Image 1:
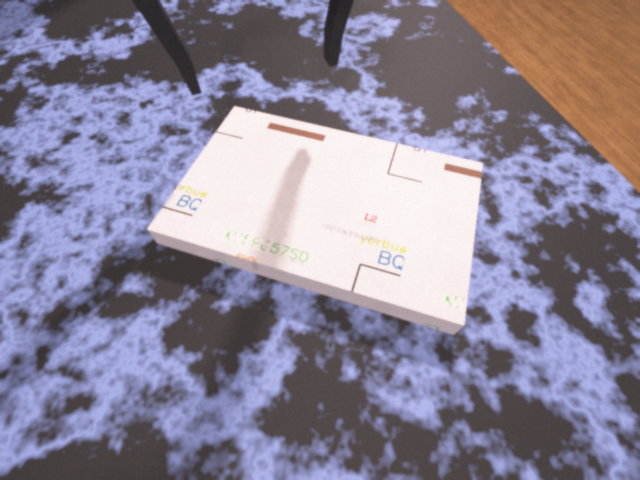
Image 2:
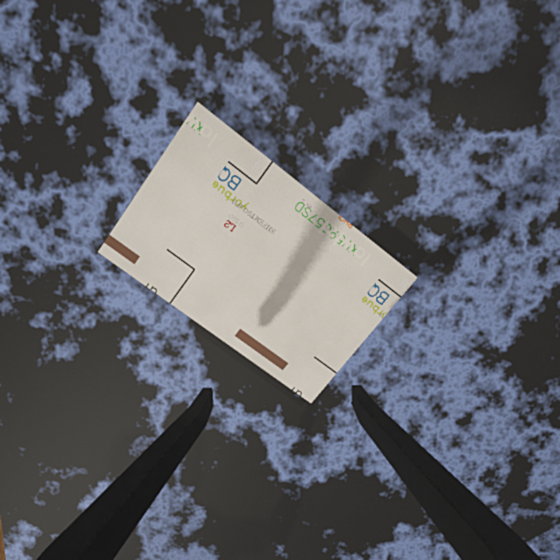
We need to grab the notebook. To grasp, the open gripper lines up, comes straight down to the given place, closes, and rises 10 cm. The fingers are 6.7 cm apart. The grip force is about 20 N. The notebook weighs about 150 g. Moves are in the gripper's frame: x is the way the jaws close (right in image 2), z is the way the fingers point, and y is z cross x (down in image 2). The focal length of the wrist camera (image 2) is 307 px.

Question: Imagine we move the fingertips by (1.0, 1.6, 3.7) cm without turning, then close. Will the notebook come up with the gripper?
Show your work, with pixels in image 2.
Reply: Open fingertips: (243, 388) and (353, 386)
Their height above the table: 0.8 cm
Way in: clear.
The fingers overlap it by 0.5 cm from their tips.
They meet a corner or a slope.
That's too steep for friction to hold.
Answer: No

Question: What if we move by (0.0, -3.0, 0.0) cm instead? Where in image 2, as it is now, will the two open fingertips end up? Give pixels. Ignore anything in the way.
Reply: (209, 337) and (352, 335)

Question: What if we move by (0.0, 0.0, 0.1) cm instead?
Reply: (213, 396) and (350, 393)
